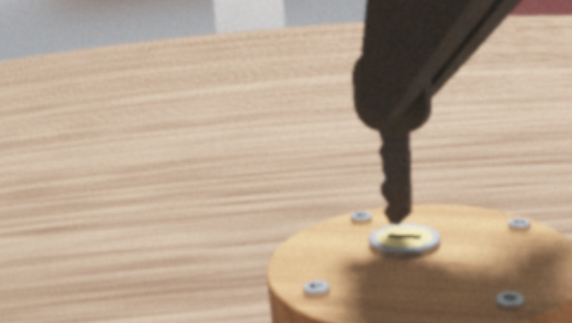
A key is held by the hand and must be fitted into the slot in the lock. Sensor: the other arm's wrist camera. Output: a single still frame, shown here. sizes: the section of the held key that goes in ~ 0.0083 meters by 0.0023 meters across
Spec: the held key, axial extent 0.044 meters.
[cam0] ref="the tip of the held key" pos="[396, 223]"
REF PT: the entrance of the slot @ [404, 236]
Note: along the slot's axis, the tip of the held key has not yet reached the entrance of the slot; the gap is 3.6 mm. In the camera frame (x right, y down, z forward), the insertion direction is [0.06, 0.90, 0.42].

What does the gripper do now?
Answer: Twist the key 18 degrees counterclockwise, as seen from its back end. Shift the key 2.0 mm right. Then push it straight in.
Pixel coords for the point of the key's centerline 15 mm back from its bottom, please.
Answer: [394, 166]
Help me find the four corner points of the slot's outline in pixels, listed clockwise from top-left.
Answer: [388, 233], [422, 235], [420, 239], [386, 237]
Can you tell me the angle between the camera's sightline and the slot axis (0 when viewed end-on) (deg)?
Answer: 68
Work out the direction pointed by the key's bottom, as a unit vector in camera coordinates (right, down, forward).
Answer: [0.06, 0.90, 0.42]
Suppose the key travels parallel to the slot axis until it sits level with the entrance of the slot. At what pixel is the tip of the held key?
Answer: [396, 236]
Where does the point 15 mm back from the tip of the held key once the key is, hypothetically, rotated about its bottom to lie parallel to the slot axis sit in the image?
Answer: [394, 166]
